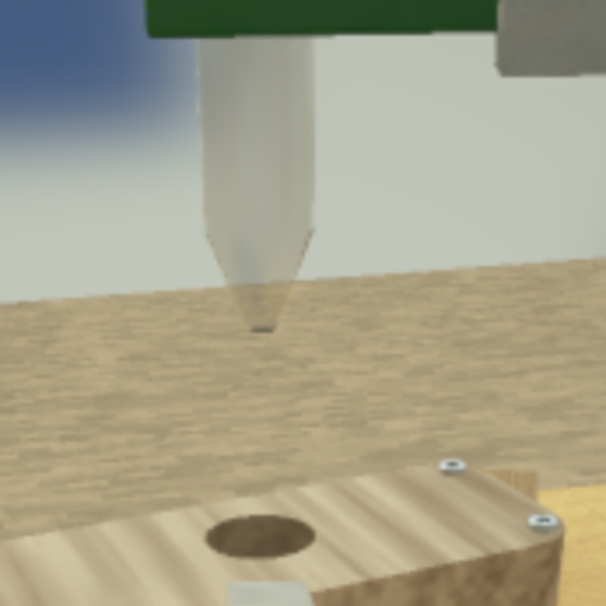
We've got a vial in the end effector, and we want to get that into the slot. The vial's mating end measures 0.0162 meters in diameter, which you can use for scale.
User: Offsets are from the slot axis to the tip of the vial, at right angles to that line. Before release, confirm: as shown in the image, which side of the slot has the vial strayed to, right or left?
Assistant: Right

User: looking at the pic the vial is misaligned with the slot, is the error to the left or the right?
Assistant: to the right

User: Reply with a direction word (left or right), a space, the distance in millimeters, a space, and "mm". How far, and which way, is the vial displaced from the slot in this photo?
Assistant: right 1.1 mm
